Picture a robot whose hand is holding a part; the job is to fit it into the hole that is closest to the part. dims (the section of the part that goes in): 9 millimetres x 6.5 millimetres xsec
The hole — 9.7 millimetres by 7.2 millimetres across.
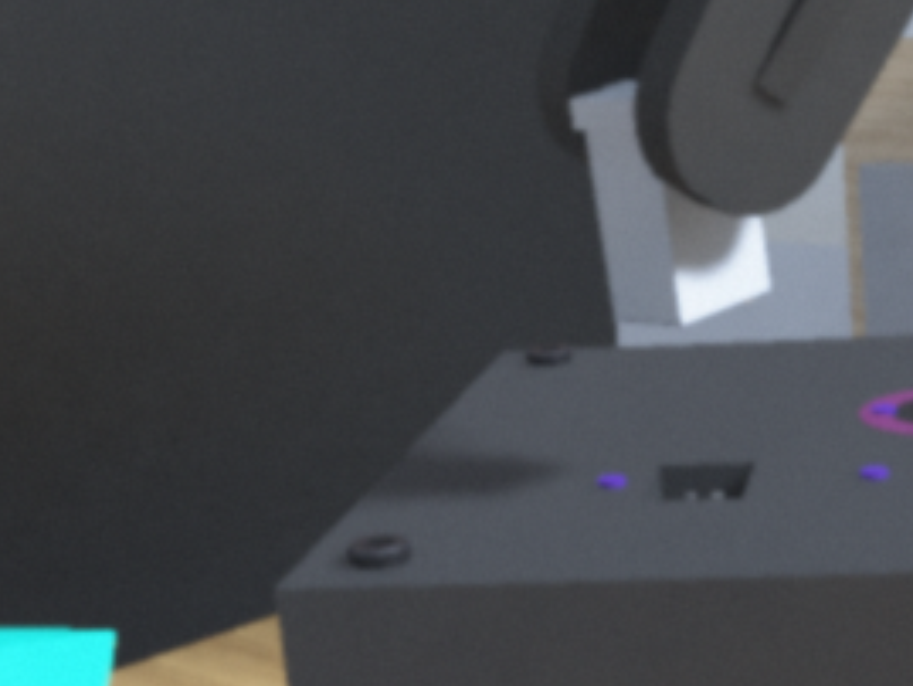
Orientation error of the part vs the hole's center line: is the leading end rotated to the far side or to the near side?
far side
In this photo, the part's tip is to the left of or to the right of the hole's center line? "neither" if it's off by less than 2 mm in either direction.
neither
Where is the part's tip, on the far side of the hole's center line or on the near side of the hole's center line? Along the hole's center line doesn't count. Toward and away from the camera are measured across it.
near side
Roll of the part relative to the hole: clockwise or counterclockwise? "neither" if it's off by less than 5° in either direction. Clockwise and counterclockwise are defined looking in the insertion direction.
clockwise
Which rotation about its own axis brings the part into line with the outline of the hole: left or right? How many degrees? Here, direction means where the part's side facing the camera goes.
right, 36°
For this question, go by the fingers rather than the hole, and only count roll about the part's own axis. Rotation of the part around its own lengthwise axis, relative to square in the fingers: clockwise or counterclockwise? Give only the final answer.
counterclockwise
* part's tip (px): (693, 307)
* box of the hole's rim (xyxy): [640, 462, 755, 502]
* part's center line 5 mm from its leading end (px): (683, 238)
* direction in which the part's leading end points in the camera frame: [0.14, 0.94, 0.30]
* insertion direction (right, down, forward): [0.07, 0.97, 0.25]
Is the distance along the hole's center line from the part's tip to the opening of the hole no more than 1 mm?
no
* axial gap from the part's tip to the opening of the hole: 13.0 mm
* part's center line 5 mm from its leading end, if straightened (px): (688, 236)
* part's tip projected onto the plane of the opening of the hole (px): (705, 486)
